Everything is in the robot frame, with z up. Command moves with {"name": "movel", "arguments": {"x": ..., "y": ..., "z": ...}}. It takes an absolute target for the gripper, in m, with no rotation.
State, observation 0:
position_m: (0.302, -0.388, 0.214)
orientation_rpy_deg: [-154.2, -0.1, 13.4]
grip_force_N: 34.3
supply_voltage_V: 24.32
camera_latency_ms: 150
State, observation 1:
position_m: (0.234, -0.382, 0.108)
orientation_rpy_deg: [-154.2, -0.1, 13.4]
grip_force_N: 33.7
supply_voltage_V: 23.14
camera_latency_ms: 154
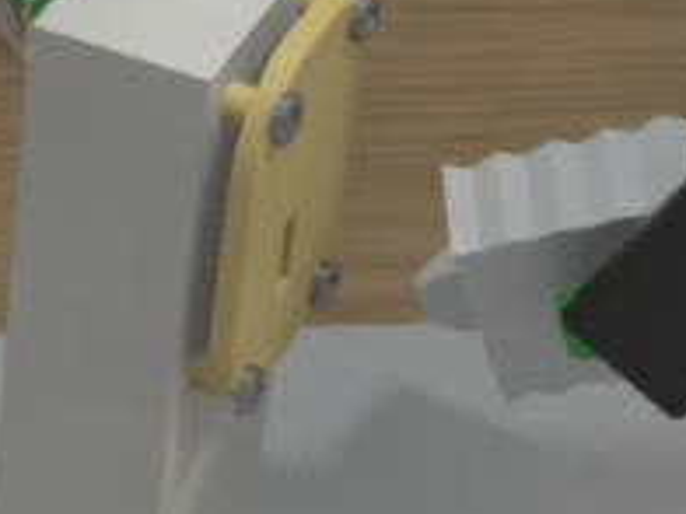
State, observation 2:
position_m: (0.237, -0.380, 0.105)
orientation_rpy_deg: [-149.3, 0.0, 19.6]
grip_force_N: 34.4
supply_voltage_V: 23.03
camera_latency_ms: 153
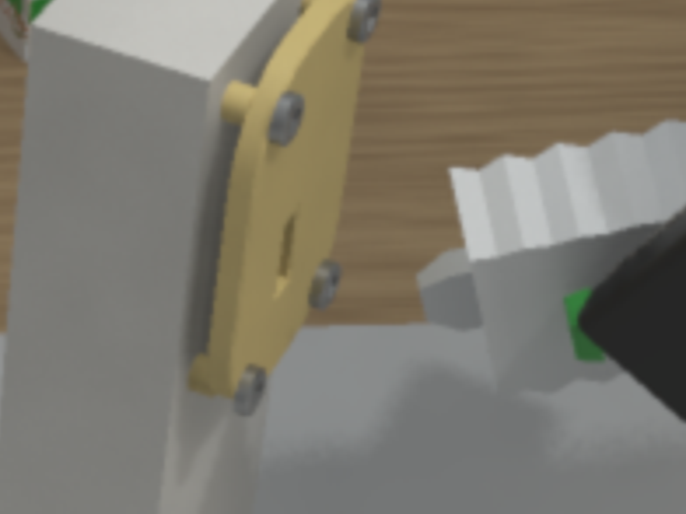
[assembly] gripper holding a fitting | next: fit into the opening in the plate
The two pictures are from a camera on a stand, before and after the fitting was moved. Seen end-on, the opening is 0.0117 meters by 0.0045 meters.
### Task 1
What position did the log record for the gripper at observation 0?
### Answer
(0.302, -0.388, 0.214)
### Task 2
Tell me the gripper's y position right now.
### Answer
-0.380
